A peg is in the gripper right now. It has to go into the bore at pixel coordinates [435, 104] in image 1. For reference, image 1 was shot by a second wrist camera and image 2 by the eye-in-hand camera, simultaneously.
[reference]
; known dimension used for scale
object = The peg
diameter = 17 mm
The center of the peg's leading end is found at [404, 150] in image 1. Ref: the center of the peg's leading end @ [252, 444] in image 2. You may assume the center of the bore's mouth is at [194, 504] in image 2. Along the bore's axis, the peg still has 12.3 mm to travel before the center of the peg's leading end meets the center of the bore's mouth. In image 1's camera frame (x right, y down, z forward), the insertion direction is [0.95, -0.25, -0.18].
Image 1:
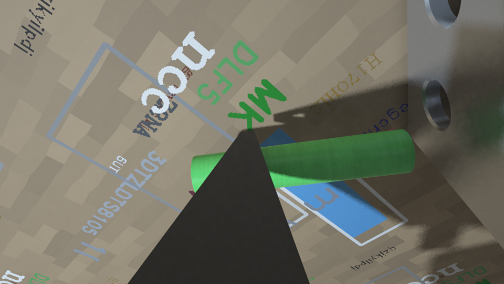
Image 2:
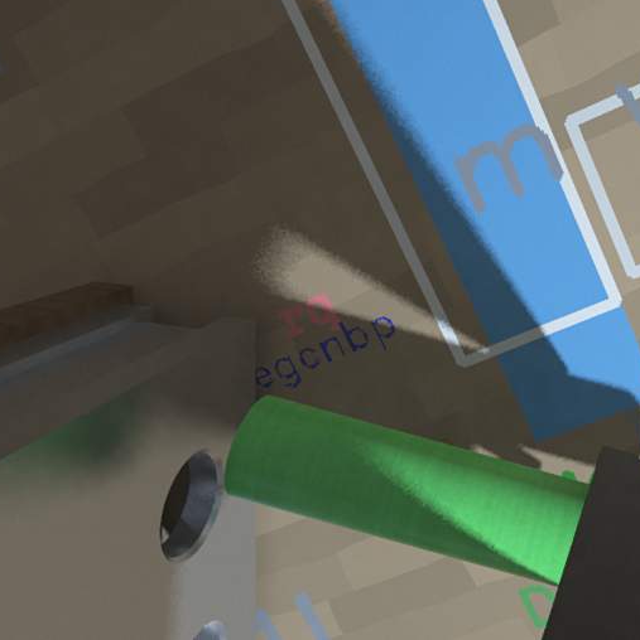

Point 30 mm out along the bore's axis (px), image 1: [350, 126]
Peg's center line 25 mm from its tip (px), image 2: [397, 485]
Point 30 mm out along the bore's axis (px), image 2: [360, 527]
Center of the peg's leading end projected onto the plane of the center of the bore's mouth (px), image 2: [180, 435]
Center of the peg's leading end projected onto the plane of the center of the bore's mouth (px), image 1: [438, 143]
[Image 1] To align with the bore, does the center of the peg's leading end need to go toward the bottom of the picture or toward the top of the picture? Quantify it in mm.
14 mm up
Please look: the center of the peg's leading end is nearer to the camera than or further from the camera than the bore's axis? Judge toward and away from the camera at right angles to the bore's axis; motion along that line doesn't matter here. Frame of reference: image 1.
Further
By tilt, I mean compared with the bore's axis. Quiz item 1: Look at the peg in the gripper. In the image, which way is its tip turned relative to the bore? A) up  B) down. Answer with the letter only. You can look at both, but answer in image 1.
B
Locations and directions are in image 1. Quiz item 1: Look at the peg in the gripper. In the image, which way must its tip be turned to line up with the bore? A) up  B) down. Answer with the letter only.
A
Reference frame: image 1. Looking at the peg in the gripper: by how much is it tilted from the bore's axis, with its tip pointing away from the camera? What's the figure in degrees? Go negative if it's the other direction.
5.8
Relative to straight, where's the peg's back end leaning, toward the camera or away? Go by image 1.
It's leaning toward the camera.
